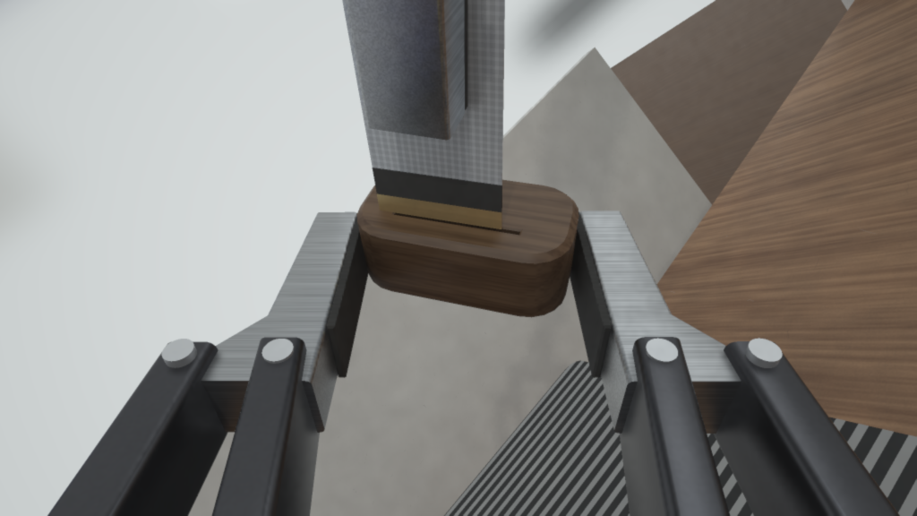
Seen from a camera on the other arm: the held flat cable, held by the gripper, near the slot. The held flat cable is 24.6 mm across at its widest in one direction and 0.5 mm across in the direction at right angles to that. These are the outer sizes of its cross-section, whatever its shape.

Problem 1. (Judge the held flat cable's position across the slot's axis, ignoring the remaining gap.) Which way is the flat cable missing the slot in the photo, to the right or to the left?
It's missing it to the left.
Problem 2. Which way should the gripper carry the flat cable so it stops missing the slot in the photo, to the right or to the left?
It should carry it to the right.
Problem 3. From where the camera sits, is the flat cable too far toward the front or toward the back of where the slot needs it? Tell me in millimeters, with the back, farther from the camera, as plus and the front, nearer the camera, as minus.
+1.0 mm
